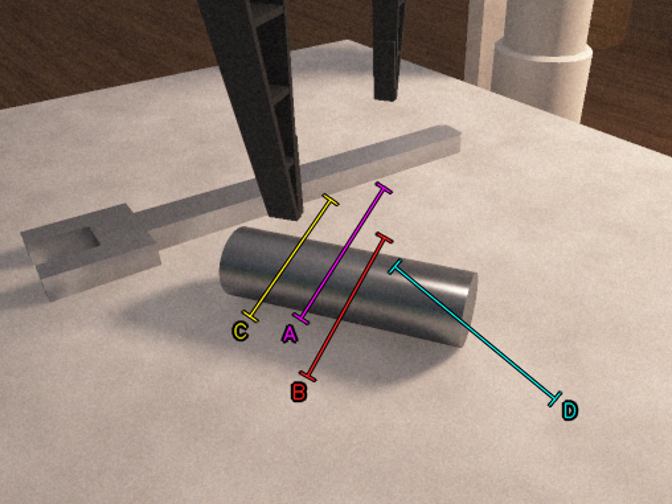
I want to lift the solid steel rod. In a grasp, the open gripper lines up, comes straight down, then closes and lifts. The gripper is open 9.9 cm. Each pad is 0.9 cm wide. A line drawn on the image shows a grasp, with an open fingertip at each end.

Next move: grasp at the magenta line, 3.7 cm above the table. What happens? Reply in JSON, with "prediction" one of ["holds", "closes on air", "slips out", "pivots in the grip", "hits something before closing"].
{"prediction": "closes on air"}
